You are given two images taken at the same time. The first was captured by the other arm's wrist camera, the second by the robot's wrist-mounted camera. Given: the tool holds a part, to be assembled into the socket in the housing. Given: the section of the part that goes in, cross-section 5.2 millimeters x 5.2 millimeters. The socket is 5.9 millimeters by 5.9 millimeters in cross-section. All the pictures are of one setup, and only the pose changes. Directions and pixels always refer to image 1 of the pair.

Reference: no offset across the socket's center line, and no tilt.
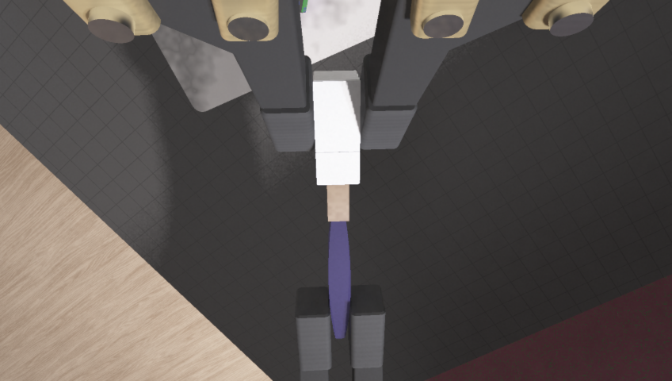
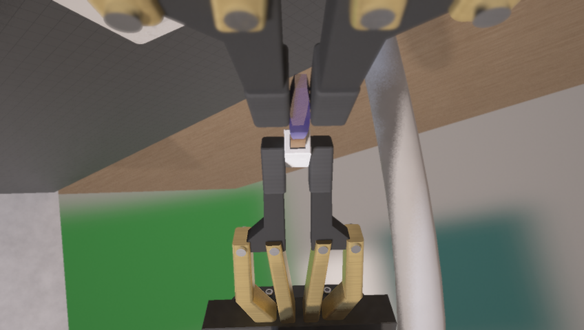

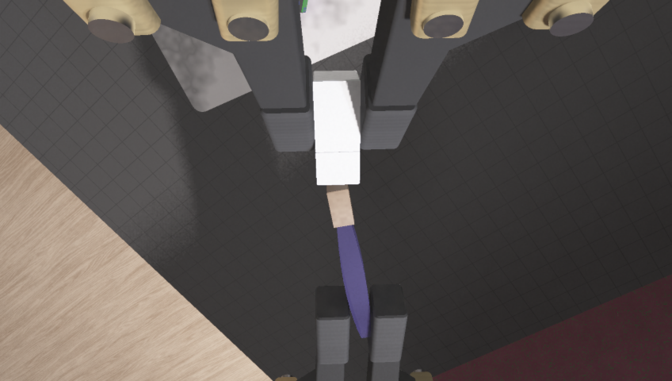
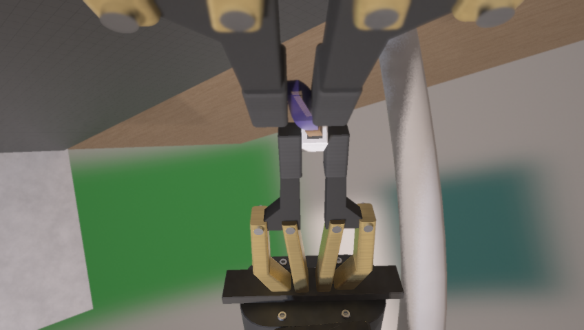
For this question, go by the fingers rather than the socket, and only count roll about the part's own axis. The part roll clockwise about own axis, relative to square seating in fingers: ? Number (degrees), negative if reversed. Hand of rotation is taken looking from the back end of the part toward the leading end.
0
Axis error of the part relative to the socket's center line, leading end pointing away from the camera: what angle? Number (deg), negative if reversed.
-1
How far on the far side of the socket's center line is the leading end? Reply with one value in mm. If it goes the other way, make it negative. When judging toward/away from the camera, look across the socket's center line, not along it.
0.2
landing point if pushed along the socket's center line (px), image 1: (336, 175)
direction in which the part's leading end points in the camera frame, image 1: [-0.16, -0.87, -0.47]

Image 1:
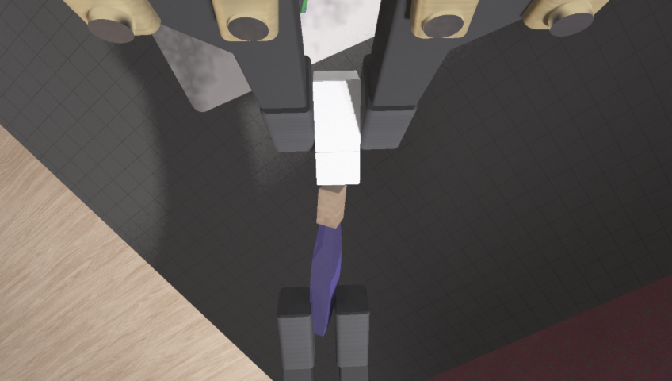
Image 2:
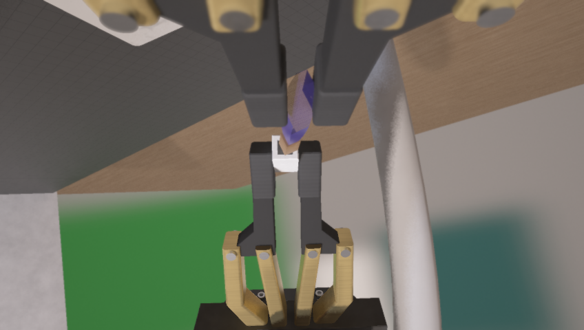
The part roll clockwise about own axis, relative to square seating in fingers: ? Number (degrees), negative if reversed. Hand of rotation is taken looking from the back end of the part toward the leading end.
-24
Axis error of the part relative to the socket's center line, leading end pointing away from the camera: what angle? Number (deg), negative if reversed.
-4
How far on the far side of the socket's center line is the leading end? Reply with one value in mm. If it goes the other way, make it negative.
-0.6
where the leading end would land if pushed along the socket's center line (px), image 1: (332, 177)
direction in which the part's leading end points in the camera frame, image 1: [0.08, -0.86, -0.51]

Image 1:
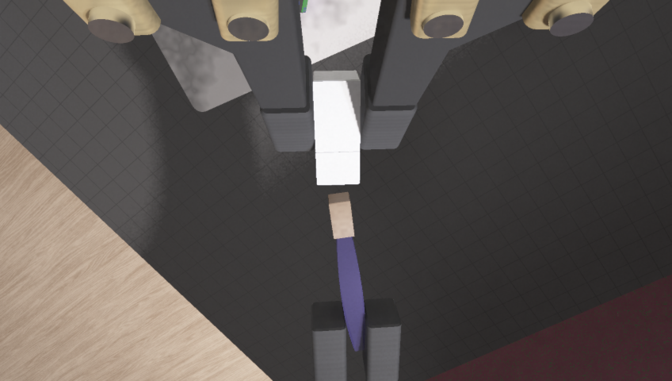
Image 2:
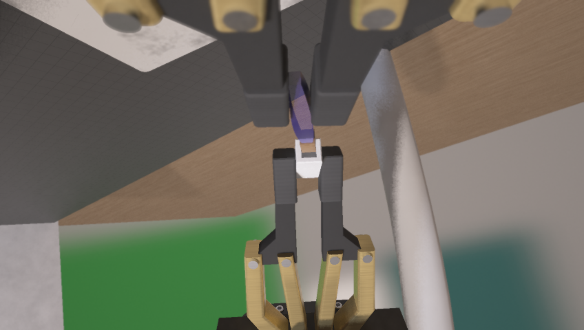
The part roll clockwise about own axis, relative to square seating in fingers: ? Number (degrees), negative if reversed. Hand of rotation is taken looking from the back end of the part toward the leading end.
0
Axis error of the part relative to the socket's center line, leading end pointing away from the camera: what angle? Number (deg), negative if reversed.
1
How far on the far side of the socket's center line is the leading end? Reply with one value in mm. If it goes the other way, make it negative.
-0.1
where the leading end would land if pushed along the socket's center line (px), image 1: (338, 176)
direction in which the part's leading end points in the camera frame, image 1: [-0.11, -0.89, -0.45]

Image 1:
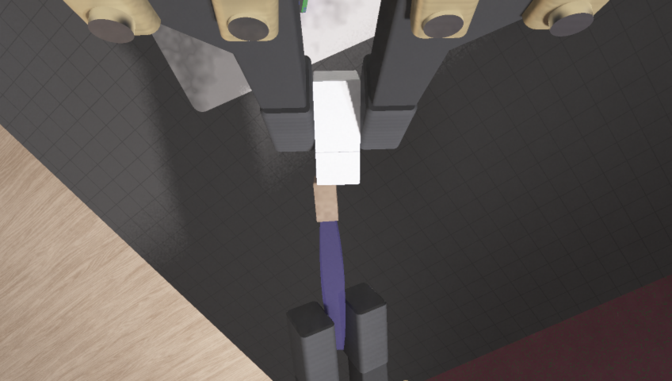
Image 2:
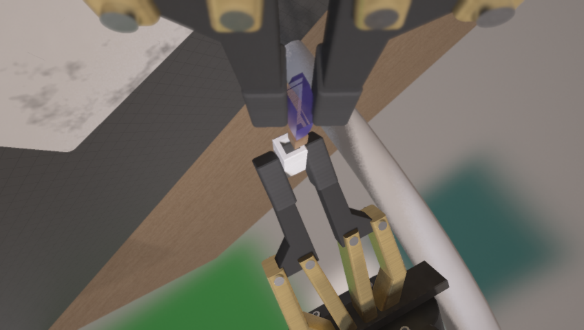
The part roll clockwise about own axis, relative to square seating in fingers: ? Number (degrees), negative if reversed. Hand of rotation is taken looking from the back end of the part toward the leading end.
-27
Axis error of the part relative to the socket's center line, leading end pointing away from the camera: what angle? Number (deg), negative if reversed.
5
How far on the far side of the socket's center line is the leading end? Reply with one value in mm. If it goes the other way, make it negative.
-0.2
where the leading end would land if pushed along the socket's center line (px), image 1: (324, 176)
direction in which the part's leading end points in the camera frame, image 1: [-0.06, -0.93, -0.37]
